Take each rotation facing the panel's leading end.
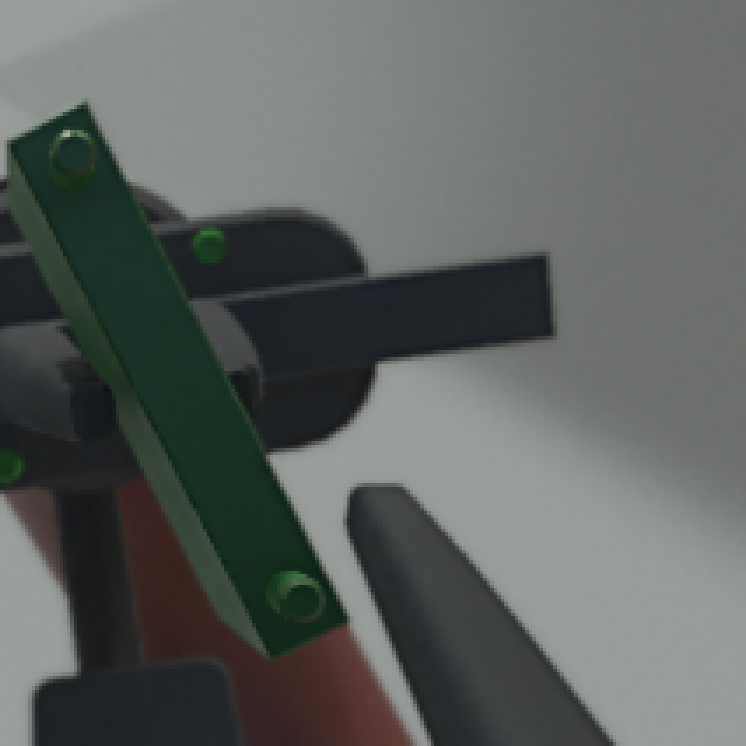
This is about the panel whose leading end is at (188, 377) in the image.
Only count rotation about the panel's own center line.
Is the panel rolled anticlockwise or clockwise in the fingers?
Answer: Anticlockwise
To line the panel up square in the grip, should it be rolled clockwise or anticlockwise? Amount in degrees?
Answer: Clockwise, 19.1 degrees
